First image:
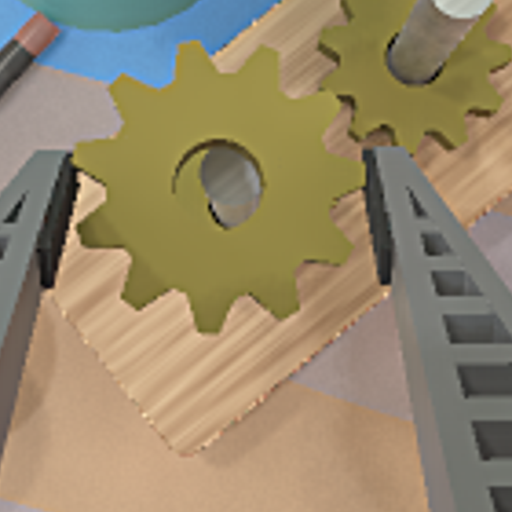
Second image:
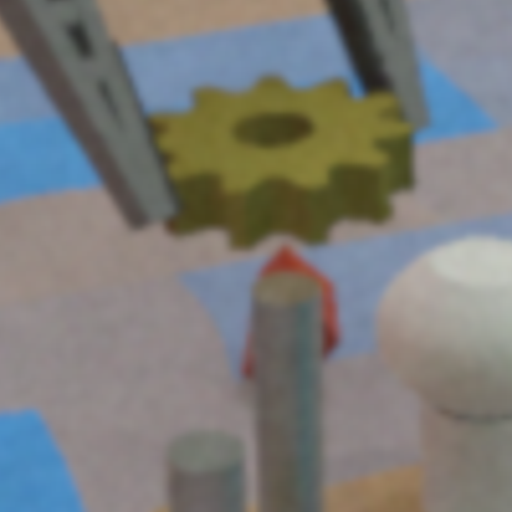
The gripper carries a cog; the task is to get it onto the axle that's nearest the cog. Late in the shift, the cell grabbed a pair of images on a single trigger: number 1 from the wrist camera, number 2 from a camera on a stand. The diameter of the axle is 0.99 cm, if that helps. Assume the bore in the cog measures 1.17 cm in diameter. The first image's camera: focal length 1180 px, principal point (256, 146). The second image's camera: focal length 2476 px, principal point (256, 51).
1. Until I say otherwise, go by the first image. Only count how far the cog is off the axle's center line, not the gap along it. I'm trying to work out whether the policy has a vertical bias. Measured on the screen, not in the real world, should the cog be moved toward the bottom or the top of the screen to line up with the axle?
Top

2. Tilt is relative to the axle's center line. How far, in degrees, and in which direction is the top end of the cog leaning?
3° to the right

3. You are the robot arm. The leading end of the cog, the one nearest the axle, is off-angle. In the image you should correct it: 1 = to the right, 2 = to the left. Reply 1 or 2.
1

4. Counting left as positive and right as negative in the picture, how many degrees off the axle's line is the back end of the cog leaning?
-3°

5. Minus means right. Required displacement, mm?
-1.8 mm

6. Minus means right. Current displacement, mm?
1.8 mm
